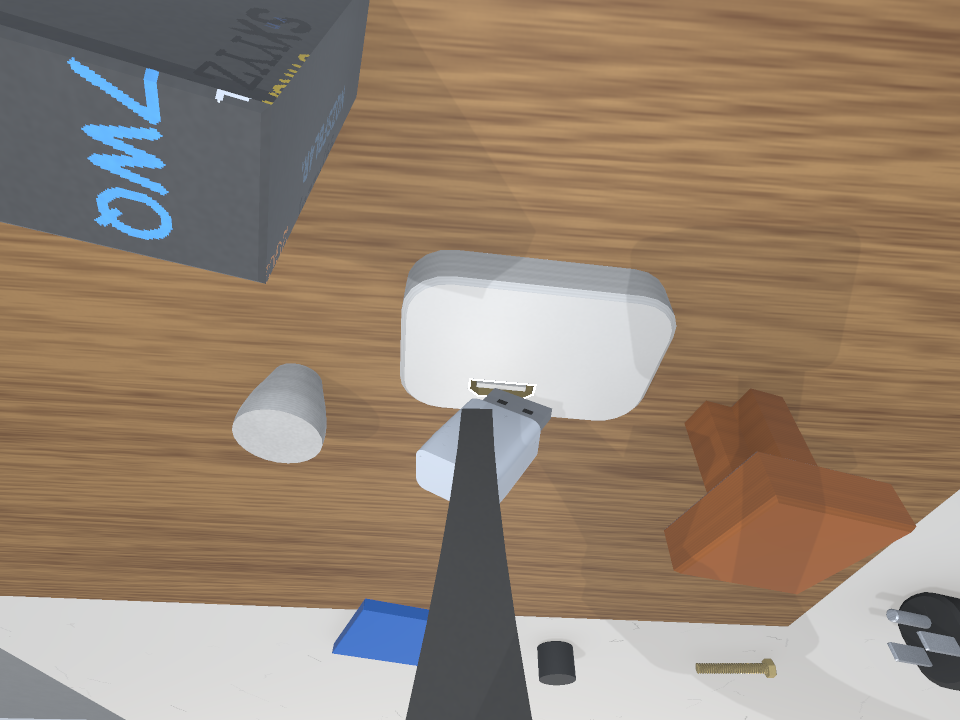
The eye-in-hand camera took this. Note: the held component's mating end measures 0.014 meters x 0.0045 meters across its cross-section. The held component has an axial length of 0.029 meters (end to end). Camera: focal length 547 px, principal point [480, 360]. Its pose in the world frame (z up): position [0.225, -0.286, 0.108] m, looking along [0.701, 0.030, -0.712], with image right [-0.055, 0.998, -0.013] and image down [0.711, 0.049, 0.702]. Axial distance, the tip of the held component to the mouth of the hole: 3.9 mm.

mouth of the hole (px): [501, 389]
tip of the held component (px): [522, 405]
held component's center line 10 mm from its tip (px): [501, 428]
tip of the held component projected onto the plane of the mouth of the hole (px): [521, 392]
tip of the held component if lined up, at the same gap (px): [501, 402]
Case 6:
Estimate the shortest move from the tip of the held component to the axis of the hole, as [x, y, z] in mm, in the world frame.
[-0.6, -4.7, 0.0]
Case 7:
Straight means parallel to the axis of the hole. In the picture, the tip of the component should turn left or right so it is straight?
left
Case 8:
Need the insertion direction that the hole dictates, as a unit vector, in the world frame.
[0.00, 0.00, -1.00]
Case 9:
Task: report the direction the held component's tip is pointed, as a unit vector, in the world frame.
[0.20, 0.50, -0.84]
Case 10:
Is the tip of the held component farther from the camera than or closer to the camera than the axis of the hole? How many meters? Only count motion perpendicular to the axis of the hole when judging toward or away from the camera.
farther, 0.0012 m
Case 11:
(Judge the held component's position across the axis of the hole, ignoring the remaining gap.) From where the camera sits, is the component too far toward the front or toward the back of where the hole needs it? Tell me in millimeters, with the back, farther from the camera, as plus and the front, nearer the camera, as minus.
+1.2 mm
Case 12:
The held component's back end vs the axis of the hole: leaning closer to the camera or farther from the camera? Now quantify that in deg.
closer, 17°
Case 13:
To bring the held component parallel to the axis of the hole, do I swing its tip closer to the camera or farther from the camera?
closer
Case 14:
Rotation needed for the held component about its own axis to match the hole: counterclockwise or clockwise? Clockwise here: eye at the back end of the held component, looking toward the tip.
clockwise
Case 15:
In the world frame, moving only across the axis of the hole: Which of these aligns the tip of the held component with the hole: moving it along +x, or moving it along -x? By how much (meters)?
-x, 0.0006 m
